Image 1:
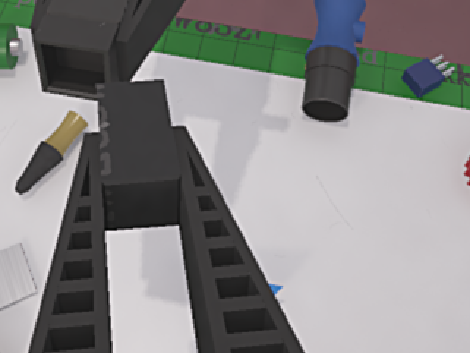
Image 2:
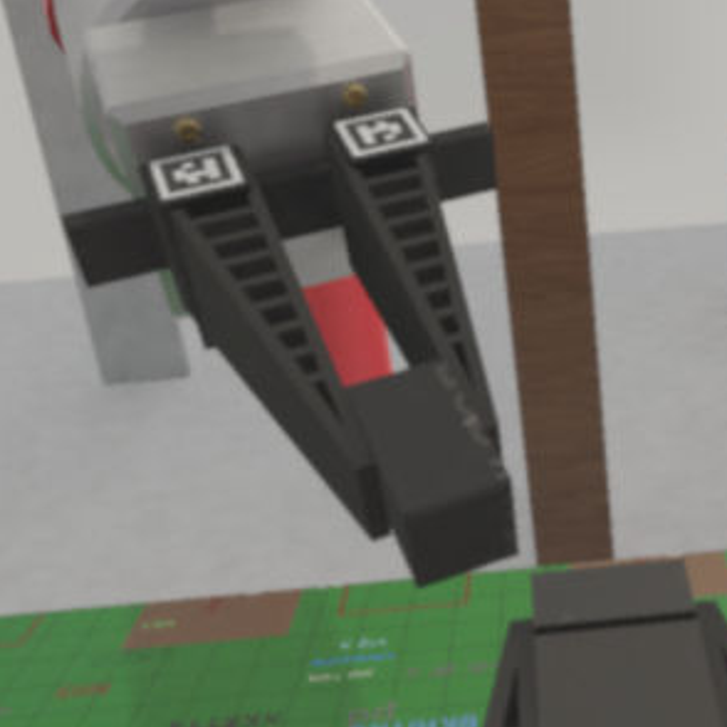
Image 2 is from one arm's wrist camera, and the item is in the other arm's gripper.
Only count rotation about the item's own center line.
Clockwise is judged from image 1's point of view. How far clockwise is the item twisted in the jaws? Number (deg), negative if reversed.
0
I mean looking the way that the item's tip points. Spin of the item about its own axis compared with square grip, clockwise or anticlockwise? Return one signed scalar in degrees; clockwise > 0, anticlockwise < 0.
0
